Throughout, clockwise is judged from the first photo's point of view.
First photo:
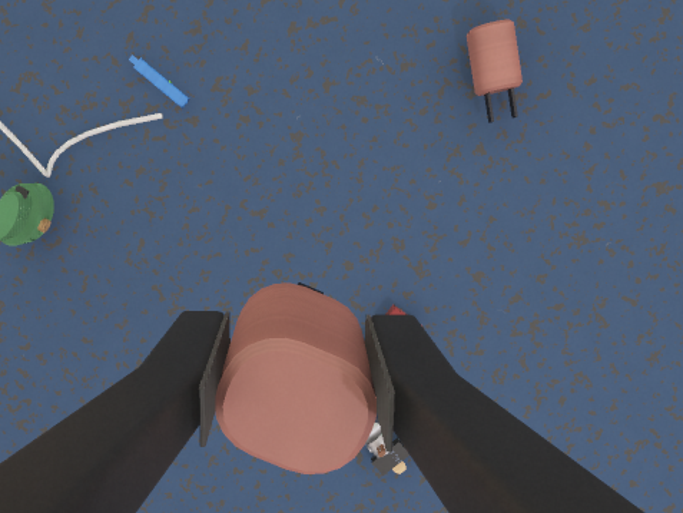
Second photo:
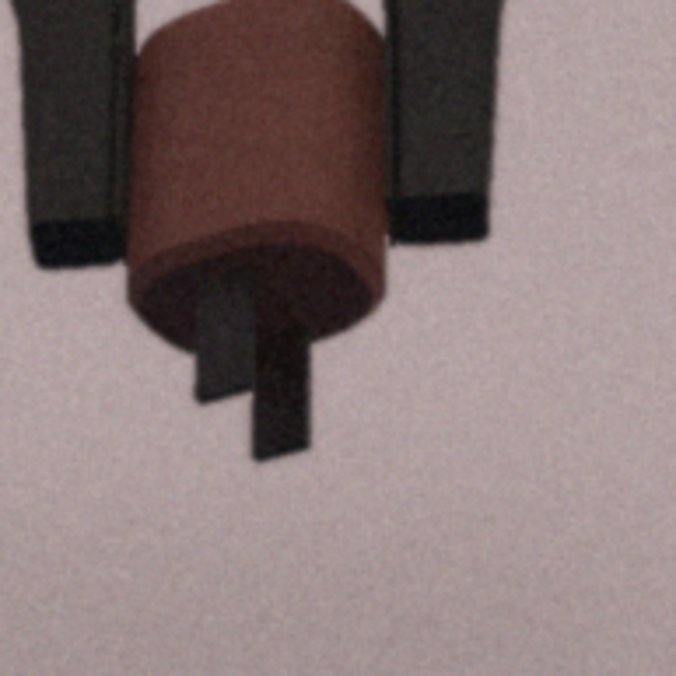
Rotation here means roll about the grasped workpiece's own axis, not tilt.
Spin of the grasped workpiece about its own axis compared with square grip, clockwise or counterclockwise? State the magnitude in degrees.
Clockwise, 23°
